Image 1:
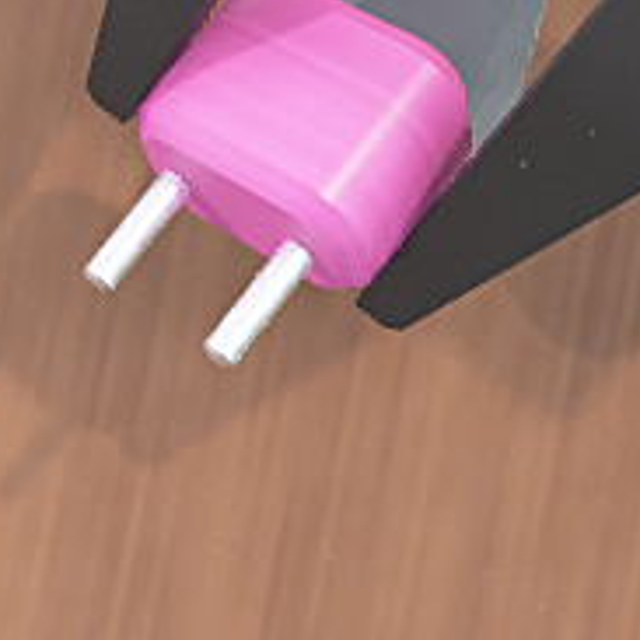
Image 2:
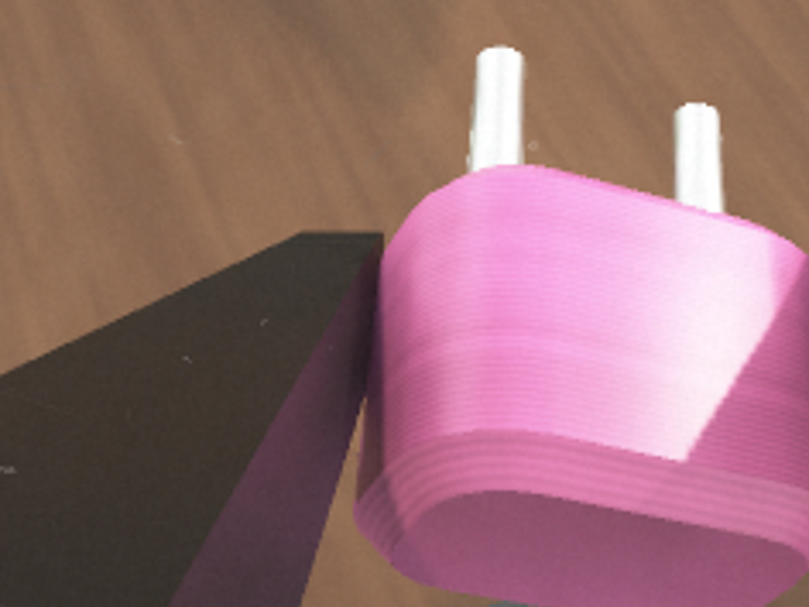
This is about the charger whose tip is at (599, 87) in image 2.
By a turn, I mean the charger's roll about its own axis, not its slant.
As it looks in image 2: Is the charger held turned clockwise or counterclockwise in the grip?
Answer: clockwise
